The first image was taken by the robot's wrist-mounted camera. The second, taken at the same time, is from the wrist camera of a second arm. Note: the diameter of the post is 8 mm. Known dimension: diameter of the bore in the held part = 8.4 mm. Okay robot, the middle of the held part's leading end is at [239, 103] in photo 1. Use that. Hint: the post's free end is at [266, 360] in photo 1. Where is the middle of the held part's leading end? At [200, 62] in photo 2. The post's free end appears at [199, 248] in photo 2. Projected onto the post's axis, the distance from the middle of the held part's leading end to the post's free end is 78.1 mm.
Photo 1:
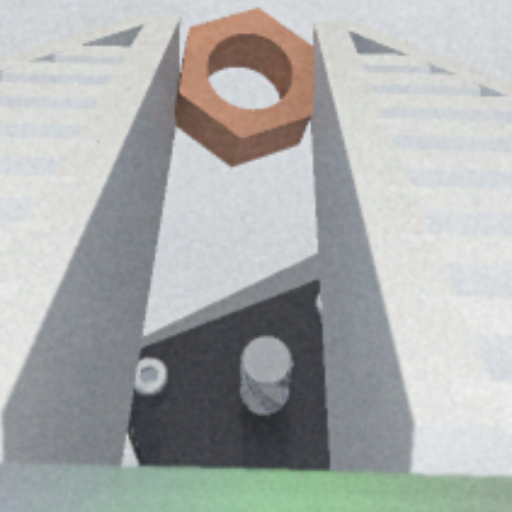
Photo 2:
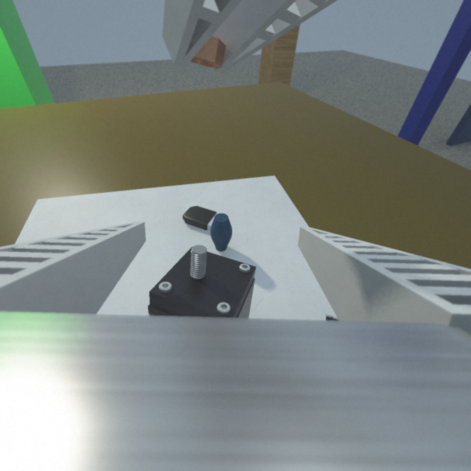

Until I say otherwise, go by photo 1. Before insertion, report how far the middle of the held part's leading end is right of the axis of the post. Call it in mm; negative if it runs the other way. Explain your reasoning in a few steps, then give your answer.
Leading end at [239, 103], post at [266, 360]
Gap along the axis ≈ 78.1 mm
Pushed straight on, it lands at [237, 352]
Its miss has a component of 29.0 px left
Scale that way ≈ 6.51 px/mm
Offset = 29.0 / 6.51 = 4.5 mm
Final answer: -4.5

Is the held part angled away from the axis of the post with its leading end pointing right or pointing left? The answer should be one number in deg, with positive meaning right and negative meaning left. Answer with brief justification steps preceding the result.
Leading end at [239, 103]
10 mm back along its center line: [255, 54]
If it were straight, that would be at [239, 51]
The difference has a component of 15.7 px right
At about 10.65 px/mm, that's 15.7 / 10.65 = 1.5 mm
Its tail end leans asin(1.5 / 10) = 9° that way, so its leading end points left
Final answer: -9

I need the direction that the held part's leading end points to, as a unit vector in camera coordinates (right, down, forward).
[-0.17, 0.50, 0.85]

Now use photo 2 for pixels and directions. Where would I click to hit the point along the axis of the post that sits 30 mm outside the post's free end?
[203, 192]

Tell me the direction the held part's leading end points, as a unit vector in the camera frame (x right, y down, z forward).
[-0.23, 0.88, 0.41]

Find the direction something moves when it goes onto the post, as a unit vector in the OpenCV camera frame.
[-0.11, 0.86, 0.50]

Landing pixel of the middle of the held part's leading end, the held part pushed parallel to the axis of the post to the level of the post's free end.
[191, 250]
